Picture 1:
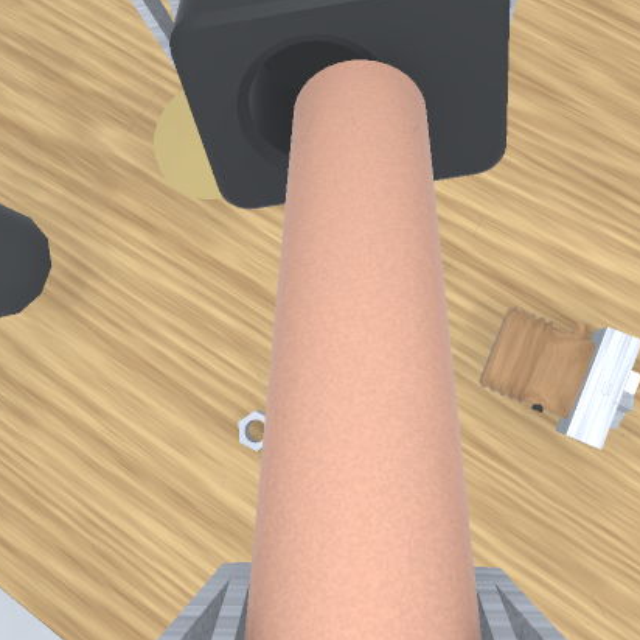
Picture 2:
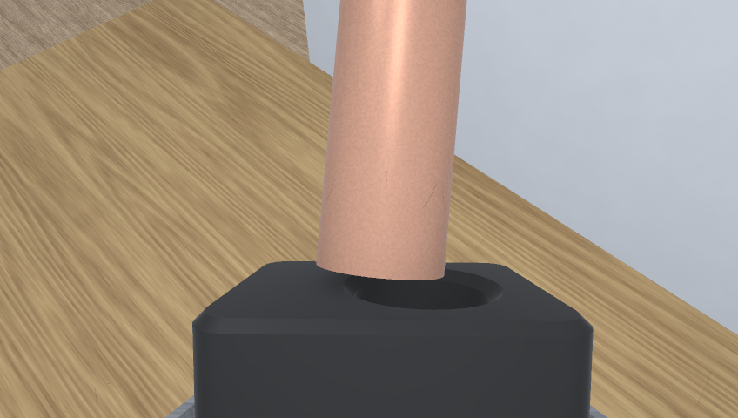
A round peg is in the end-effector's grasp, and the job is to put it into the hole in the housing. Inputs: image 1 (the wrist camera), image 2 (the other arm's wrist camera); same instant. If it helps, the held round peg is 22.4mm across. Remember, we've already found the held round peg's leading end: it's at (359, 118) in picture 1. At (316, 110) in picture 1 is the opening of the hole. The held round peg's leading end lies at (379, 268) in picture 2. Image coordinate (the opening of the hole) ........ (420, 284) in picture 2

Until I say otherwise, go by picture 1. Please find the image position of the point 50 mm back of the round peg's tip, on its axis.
(361, 373)

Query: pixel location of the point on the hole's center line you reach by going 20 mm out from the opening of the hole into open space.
(320, 181)

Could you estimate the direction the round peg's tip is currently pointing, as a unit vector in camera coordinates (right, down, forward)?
[0.02, -0.78, 0.63]

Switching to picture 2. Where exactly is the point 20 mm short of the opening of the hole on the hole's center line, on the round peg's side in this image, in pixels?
(422, 167)

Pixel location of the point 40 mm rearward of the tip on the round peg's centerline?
(399, 45)

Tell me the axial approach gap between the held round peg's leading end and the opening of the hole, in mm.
2.4 mm

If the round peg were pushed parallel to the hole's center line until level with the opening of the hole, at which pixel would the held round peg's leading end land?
(379, 281)

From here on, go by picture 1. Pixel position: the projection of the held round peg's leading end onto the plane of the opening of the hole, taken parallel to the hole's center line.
(358, 110)

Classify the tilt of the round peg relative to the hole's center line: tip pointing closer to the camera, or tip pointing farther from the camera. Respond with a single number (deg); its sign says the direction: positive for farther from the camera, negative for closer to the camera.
-5

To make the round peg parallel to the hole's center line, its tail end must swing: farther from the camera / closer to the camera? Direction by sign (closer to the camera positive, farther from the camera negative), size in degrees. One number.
5

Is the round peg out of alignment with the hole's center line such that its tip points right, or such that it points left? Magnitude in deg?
Right, 4°

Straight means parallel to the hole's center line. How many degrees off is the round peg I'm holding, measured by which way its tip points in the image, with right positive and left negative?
4°

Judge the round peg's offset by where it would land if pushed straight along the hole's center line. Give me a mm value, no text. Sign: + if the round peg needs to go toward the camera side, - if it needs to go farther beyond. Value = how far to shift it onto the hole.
0.8

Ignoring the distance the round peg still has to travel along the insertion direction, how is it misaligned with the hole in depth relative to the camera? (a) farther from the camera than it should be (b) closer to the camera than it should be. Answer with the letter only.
a
